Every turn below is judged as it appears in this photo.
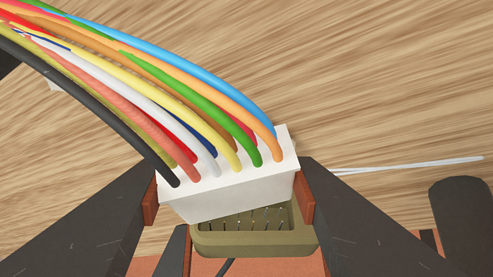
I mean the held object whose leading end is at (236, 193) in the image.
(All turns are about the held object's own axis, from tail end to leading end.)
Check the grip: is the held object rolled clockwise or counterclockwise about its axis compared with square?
Counterclockwise

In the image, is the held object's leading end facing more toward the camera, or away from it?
Away
